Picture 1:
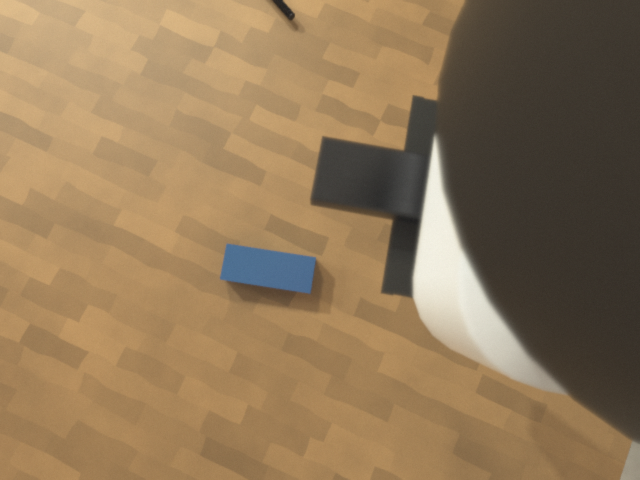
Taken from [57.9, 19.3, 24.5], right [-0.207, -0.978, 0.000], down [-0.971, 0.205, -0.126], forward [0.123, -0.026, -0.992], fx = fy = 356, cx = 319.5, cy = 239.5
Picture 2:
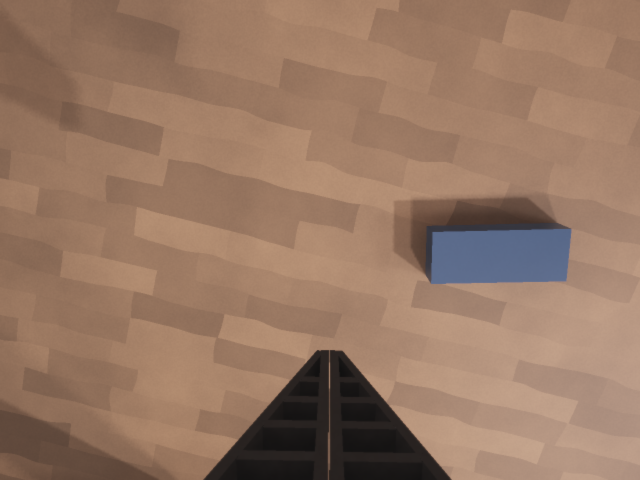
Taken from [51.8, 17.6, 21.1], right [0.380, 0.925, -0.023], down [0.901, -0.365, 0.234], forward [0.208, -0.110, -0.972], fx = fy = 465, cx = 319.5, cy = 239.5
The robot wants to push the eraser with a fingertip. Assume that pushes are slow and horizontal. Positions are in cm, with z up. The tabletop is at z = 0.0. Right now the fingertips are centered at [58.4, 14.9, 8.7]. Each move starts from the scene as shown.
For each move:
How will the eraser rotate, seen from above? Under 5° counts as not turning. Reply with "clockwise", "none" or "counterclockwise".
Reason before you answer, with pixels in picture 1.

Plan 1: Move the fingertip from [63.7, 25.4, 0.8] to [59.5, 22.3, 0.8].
Center of mass: [269, 268]
Path: [213, 220] to [270, 270]
The line of the push goes through the center of mass.
The fingertip meets that side 58° from head-on, so it slides along it, and the force ends up right of the center of mass.
That turns it counterclockwise.
Answer: counterclockwise

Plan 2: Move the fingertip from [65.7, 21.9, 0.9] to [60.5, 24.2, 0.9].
Center of mass: [269, 268]
Path: [259, 181] to [240, 261]
Looking along the push, its line passes 2.0 cm right of the center of mass.
Pushing on the right turns it counterclockwise.
Answer: counterclockwise
